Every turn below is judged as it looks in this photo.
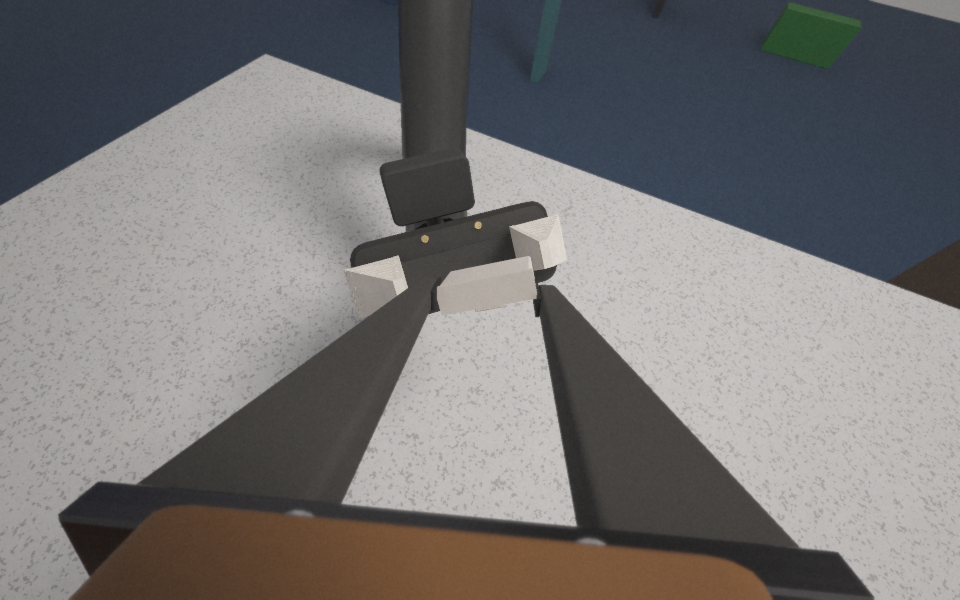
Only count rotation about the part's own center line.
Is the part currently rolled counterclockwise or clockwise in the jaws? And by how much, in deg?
16° counterclockwise
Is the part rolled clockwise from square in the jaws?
No
